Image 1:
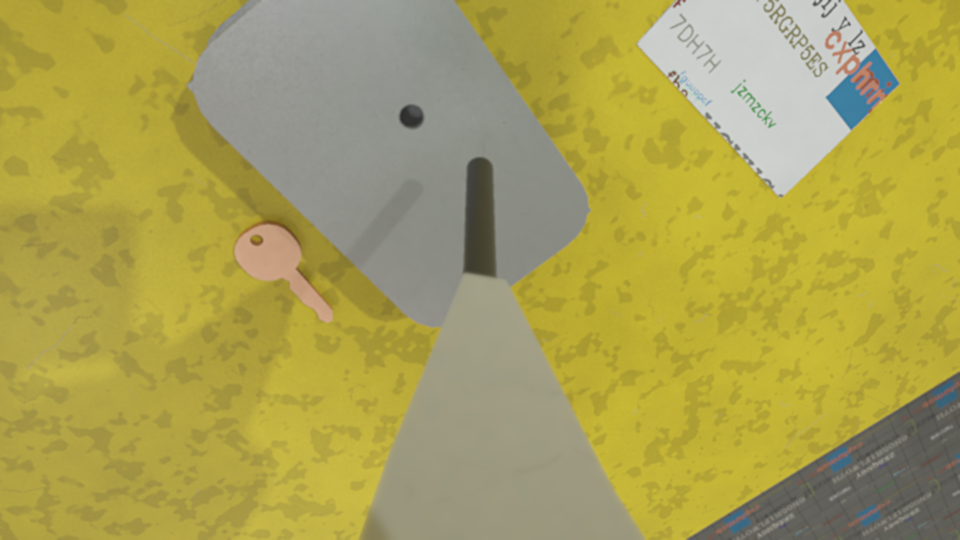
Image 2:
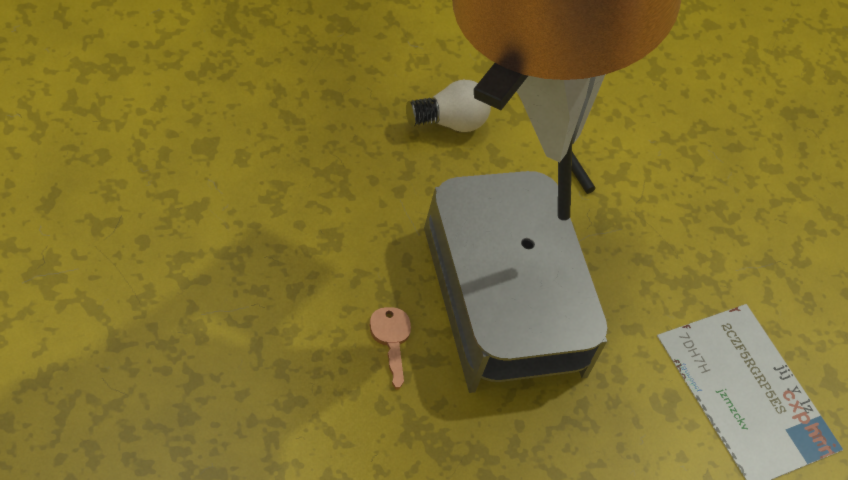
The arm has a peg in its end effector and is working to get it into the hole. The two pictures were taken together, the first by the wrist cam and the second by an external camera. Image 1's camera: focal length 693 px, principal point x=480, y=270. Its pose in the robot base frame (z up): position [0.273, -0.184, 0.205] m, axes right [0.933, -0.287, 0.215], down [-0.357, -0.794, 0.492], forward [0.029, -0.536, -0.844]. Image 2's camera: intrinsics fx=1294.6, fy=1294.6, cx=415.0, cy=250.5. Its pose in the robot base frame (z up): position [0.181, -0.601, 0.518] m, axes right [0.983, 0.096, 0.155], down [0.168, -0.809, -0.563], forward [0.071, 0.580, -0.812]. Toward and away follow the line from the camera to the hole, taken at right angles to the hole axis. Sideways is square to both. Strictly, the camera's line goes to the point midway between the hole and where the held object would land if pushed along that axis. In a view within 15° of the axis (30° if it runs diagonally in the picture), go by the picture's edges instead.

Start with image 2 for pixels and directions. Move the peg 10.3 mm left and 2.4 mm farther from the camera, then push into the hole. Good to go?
No. Swing the peg's back end 12° right and 6° farther from the camera, pivoting on its tip. Then make that move, and push it straight in.

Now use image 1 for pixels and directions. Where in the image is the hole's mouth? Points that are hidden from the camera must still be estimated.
x=411, y=117

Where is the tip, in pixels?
x=479, y=168

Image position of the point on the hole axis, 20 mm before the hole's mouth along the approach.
x=423, y=144

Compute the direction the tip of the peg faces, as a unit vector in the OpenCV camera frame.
[0.00, -0.59, 0.80]

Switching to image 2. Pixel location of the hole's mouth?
x=527, y=243

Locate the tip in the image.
x=564, y=215

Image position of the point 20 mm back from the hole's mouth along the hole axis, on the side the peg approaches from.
x=537, y=218

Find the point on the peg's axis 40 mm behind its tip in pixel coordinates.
x=564, y=160

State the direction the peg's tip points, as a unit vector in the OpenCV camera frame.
[0.08, 0.55, 0.83]

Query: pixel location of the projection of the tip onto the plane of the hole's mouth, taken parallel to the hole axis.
x=546, y=255

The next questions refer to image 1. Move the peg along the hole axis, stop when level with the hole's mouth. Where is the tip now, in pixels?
x=452, y=122
